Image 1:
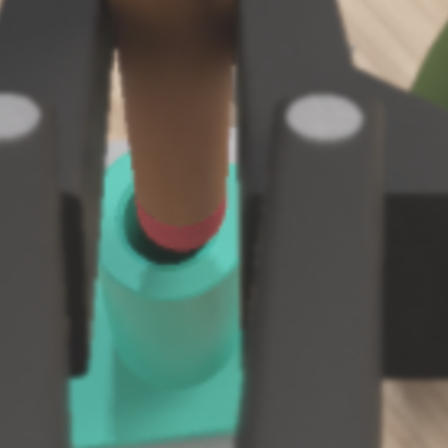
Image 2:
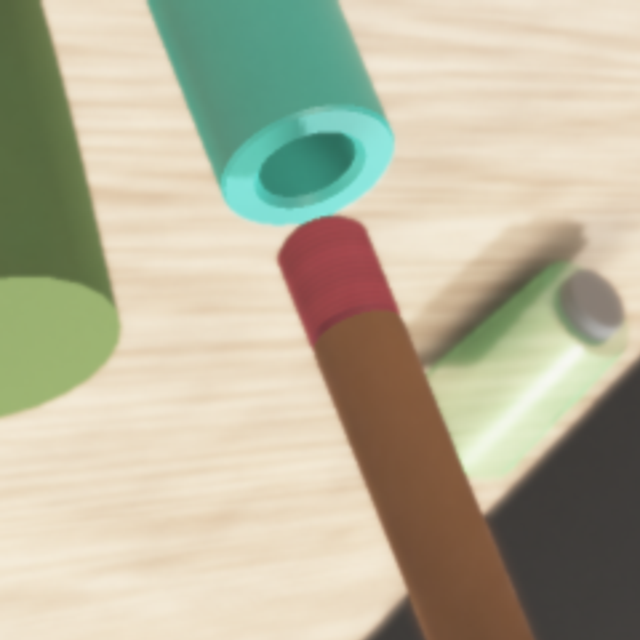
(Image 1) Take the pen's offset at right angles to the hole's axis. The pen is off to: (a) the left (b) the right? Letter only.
b
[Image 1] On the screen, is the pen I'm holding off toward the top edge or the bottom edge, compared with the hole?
bottom
